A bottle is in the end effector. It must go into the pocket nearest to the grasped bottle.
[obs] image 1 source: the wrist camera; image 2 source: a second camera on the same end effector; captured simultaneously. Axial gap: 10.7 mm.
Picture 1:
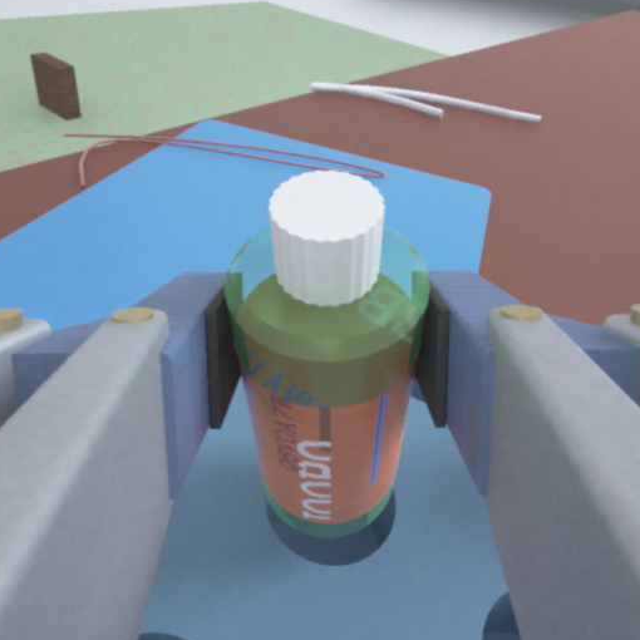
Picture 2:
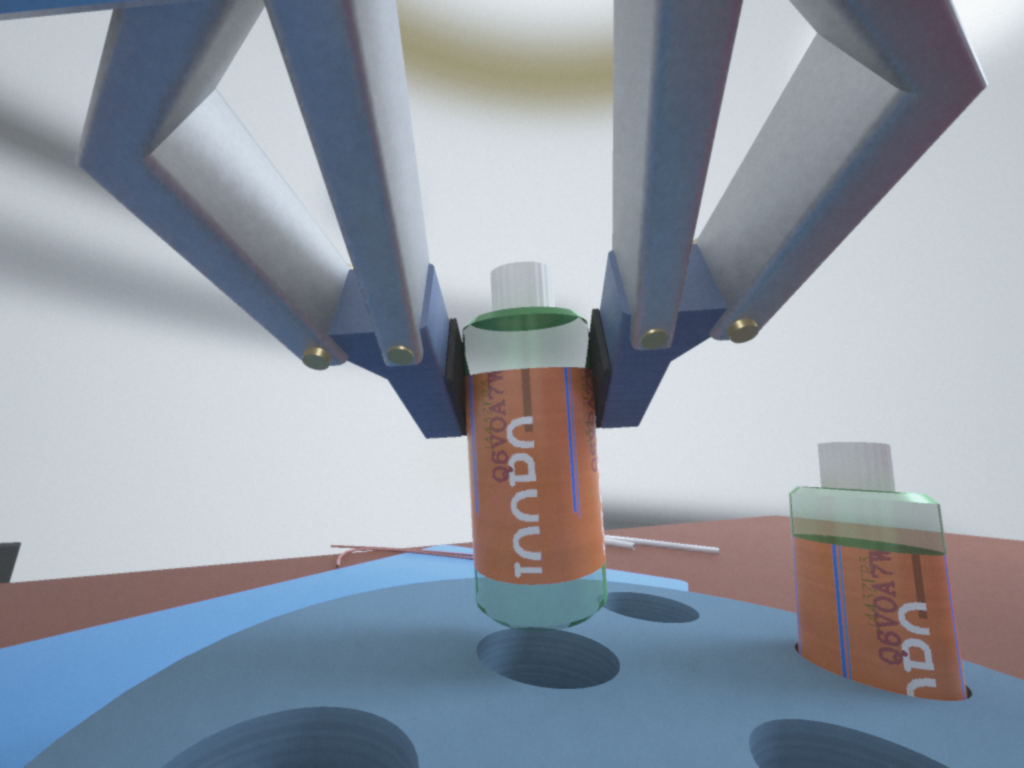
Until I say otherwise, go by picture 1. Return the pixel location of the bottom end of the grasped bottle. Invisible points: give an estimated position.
(328, 469)

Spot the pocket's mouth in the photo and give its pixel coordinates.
(330, 495)

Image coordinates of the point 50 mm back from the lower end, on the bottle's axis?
(327, 337)

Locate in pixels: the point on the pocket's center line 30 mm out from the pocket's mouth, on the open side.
(347, 416)

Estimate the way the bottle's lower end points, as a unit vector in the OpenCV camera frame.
[0.00, 0.74, 0.67]

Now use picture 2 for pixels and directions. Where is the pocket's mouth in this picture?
(547, 653)

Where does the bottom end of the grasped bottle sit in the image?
(541, 601)

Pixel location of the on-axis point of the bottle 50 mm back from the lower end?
(528, 388)

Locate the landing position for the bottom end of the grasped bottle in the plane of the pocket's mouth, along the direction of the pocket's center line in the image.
(539, 652)

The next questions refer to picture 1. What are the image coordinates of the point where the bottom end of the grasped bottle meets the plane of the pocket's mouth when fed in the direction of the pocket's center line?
(323, 495)

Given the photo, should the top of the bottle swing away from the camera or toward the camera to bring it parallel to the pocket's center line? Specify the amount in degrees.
away, 10°

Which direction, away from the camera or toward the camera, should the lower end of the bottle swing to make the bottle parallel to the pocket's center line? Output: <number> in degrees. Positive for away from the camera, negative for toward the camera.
-10

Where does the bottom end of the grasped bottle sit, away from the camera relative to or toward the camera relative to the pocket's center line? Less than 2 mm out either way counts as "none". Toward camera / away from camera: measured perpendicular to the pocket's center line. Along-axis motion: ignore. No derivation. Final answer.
none

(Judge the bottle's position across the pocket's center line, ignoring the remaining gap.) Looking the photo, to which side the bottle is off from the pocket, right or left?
Left

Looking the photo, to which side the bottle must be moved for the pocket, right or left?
Right

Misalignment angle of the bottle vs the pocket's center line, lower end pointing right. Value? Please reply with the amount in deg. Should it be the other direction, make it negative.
+5

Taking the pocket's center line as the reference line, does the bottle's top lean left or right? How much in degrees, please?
left, 5°

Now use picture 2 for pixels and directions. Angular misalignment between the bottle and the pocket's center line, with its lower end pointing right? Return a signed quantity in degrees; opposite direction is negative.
+7

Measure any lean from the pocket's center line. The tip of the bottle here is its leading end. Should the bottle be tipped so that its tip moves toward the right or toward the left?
Its tip should move toward the left.
